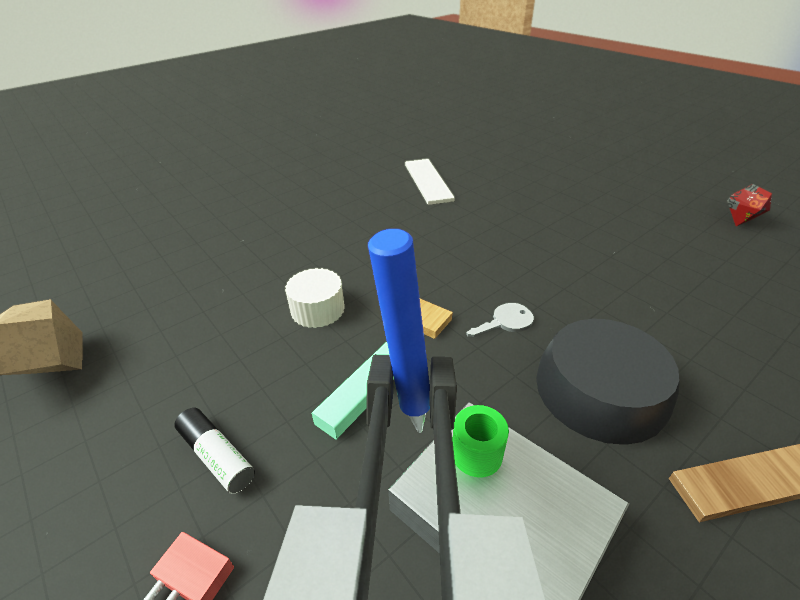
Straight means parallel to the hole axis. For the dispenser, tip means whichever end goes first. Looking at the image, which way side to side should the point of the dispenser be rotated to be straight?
Left
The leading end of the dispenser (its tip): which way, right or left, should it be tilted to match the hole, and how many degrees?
Left, 5°
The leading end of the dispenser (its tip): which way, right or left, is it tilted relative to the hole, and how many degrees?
Right, 5°
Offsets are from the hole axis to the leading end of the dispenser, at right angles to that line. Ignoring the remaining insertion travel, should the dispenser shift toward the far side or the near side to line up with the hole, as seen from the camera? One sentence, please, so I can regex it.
It should shift toward the far side.
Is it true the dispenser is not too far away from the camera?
Yes
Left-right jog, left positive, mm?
-24.3 mm
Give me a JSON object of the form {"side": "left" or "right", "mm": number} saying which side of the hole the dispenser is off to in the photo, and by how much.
{"side": "left", "mm": 24.3}
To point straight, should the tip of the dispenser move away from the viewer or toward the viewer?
toward
